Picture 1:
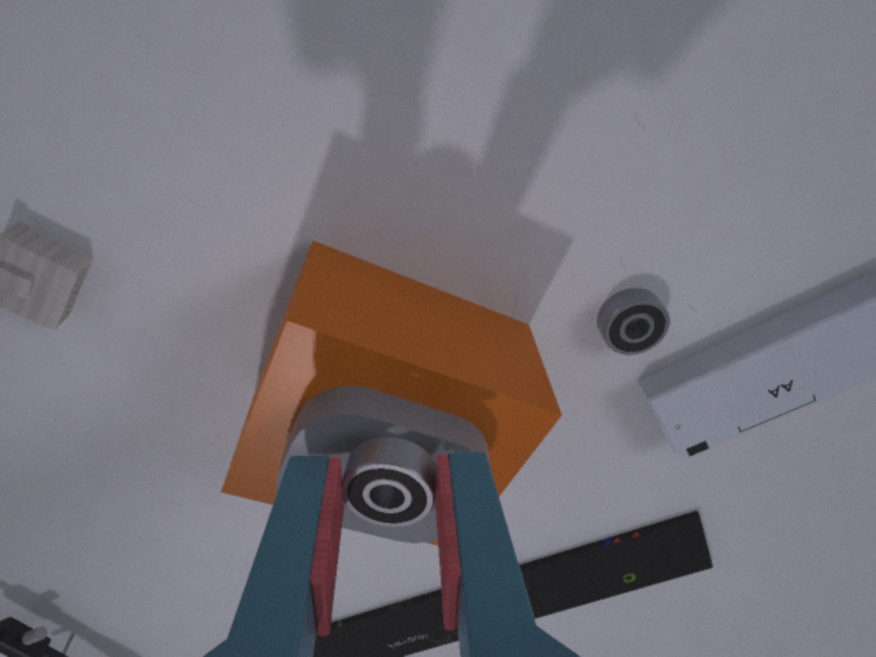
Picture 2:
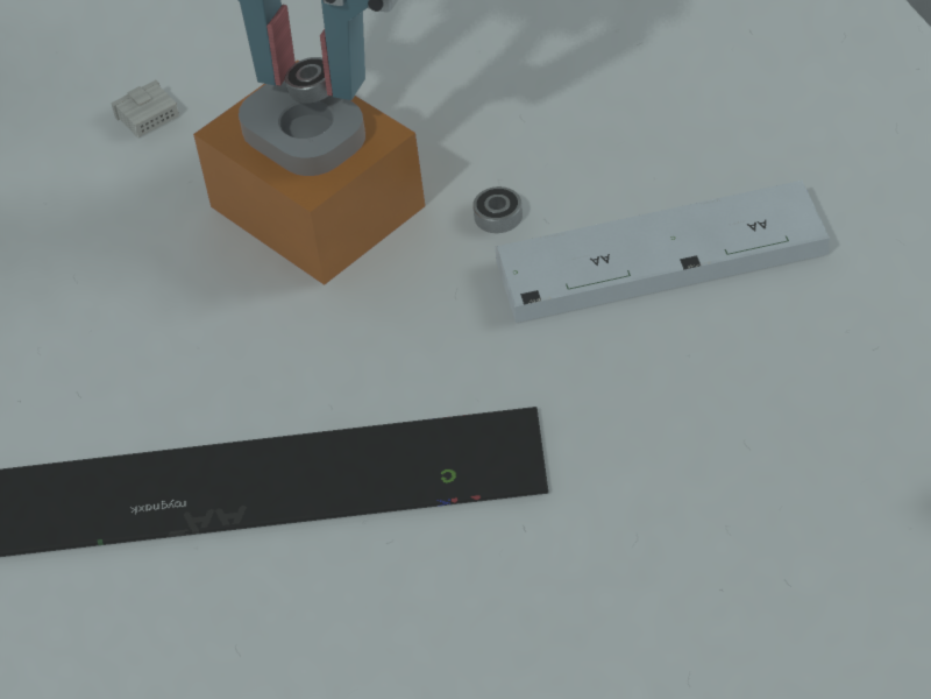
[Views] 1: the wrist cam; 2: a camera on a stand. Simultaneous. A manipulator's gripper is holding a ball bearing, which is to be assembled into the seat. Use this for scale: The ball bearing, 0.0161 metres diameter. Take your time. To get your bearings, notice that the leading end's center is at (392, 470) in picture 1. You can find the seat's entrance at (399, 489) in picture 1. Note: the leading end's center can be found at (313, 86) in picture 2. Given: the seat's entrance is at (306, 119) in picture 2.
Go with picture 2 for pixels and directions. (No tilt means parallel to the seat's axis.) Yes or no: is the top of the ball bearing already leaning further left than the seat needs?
yes
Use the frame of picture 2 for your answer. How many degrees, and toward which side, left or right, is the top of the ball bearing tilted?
7 degrees, left
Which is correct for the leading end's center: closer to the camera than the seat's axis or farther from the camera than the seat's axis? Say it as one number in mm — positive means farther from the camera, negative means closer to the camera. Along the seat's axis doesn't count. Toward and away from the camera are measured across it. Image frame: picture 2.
+9.5
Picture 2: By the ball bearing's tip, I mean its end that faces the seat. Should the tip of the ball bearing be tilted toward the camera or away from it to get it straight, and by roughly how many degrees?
Away from the camera, 4°
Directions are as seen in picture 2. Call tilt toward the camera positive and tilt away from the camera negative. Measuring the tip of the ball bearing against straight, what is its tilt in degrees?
+4°
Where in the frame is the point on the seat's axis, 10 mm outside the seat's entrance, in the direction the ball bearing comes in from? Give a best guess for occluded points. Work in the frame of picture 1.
(399, 533)
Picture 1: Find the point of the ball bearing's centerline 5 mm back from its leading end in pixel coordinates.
(387, 492)
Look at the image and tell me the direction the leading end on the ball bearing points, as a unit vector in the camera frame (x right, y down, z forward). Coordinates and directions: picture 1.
[0.09, -0.54, 0.84]
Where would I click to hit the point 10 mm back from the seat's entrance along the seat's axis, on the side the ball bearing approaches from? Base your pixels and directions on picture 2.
(301, 95)
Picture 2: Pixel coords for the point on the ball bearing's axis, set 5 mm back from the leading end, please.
(309, 74)
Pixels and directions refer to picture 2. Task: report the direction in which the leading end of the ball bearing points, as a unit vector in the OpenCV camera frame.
[0.22, 0.68, 0.70]
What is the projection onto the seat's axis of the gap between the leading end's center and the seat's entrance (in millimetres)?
4.6
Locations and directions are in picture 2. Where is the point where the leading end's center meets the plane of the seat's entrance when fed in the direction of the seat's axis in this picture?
(315, 97)
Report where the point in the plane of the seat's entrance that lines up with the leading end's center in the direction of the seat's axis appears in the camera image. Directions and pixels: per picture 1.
(392, 451)
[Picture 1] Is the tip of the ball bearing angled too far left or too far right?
Too far right
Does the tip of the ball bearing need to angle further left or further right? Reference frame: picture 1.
Further left
